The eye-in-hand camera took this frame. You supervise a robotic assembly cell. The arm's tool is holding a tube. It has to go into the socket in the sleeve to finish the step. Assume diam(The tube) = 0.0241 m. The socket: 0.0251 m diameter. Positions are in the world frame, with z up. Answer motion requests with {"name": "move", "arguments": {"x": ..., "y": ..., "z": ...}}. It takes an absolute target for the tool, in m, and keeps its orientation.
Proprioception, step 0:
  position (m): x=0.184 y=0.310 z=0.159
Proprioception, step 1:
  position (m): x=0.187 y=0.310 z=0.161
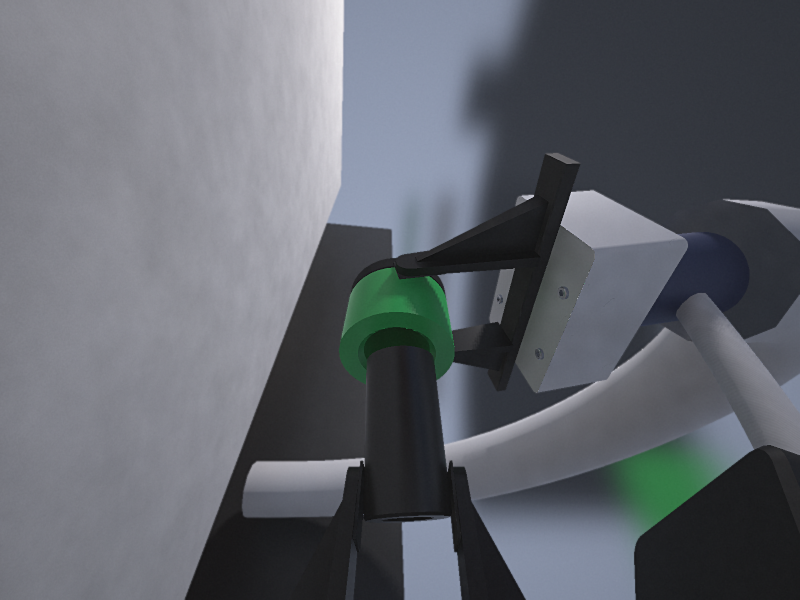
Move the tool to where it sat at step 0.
{"name": "move", "arguments": {"x": 0.184, "y": 0.310, "z": 0.159}}
